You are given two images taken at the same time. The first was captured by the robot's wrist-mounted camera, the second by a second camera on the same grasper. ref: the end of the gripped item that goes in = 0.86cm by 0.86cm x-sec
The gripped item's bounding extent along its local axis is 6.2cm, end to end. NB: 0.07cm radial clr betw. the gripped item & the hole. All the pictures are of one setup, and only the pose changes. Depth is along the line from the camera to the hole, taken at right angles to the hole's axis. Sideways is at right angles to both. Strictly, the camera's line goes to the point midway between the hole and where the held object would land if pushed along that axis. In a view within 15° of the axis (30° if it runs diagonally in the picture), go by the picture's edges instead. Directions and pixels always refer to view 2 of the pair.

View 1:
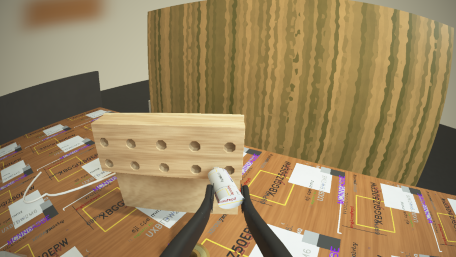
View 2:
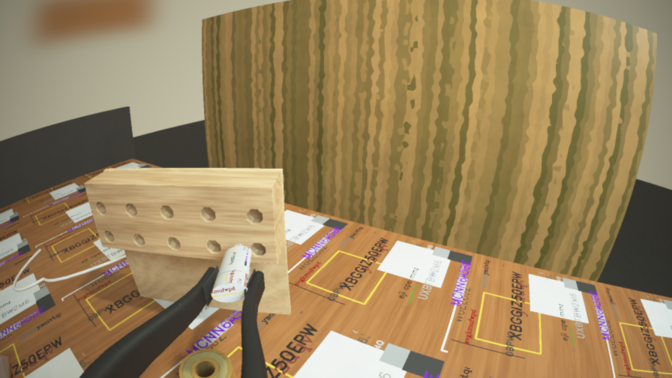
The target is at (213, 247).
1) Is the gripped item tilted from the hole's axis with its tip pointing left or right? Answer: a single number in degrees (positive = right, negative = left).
-3.1
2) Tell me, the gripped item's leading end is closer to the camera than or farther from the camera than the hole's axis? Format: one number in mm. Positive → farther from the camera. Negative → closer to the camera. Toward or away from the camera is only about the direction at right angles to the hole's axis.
-11
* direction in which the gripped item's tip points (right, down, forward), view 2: [-0.22, -0.16, 0.96]

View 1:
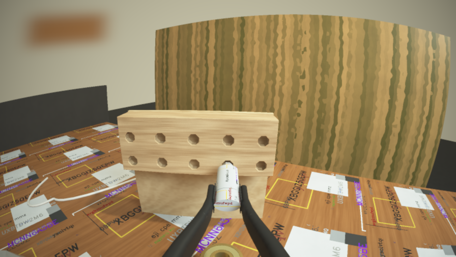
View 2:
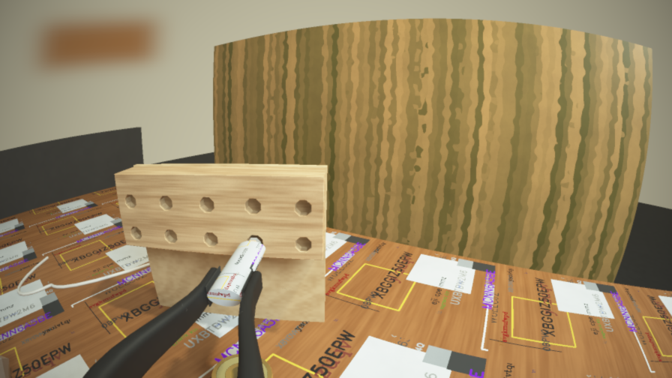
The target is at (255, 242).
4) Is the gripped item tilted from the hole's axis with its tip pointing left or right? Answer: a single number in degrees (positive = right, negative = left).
0.0
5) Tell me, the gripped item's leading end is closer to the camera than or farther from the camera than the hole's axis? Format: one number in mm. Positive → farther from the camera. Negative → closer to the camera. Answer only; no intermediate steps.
0
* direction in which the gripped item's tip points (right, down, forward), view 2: [0.00, -0.28, 0.96]

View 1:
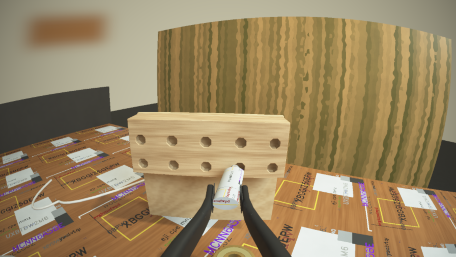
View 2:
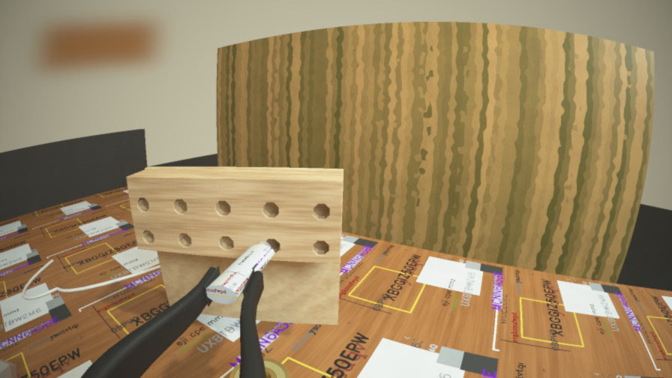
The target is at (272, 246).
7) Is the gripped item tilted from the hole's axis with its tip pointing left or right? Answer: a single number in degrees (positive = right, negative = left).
+8.5
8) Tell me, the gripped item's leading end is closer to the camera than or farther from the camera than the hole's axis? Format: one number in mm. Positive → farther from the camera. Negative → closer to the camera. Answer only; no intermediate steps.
+2
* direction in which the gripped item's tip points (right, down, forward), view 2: [0.14, -0.21, 0.97]
